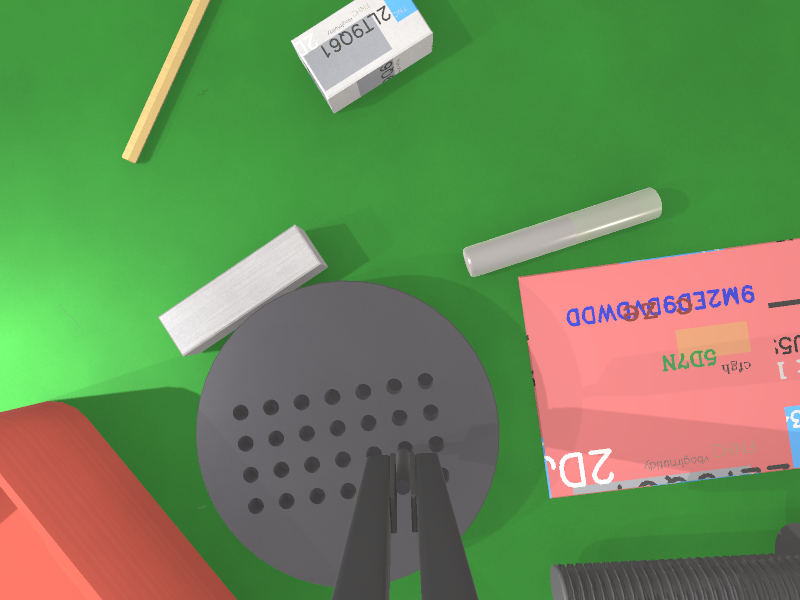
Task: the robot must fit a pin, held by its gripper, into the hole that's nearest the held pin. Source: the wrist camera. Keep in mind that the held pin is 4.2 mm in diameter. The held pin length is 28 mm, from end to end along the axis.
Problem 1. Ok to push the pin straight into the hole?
Not yet. Tilt the pin's rear end 3° to the left, pivoting on its tip. Move the pin 0.9 mm toward the viewer. Then guide it straight in.
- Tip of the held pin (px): (403, 454)
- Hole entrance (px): (405, 449)
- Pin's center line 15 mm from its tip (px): (403, 470)
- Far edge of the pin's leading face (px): (402, 460)
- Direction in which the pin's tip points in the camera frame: [-0.01, 0.00, 1.00]
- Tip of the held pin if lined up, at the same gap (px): (404, 452)
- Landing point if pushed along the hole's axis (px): (403, 451)
